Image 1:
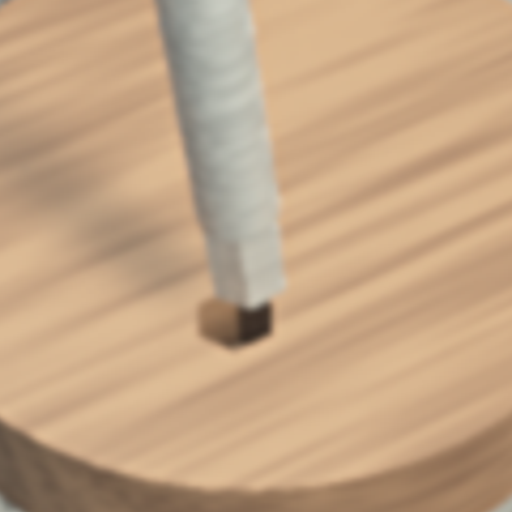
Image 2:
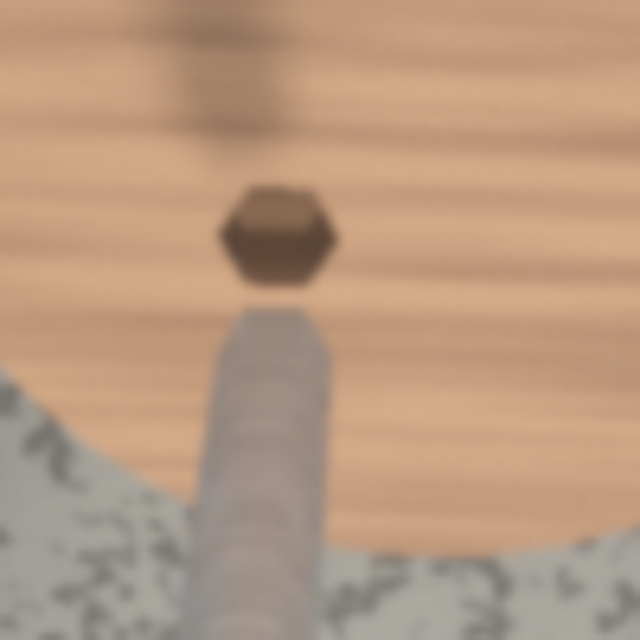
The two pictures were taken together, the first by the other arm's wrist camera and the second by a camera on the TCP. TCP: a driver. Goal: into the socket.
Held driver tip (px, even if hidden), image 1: (250, 281)
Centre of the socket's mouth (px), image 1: (235, 319)
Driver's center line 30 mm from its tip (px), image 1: (210, 52)
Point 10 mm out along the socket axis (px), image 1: (231, 256)
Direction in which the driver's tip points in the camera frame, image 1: [0.05, 0.62, 0.78]
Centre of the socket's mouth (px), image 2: (278, 237)
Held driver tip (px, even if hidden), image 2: (274, 353)
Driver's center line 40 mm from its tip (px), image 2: (250, 607)
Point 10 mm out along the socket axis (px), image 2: (280, 298)
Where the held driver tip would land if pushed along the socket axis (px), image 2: (272, 289)
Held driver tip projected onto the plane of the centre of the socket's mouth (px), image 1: (253, 346)
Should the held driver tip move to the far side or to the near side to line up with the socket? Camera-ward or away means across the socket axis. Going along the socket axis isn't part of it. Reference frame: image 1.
Far side
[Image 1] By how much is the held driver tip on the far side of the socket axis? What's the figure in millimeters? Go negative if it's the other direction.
-3.7
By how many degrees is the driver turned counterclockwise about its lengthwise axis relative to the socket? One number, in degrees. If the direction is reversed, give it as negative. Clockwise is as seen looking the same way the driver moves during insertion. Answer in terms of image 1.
+2.3
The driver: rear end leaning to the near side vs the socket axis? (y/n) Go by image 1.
No
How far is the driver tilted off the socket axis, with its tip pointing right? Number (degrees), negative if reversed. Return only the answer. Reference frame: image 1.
+4.8
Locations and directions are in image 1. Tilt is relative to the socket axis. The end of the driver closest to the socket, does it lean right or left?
It leans right.
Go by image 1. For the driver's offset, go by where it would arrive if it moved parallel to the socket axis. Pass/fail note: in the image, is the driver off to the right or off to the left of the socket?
Off to the right
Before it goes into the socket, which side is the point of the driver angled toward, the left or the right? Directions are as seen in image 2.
It's angled toward the right.
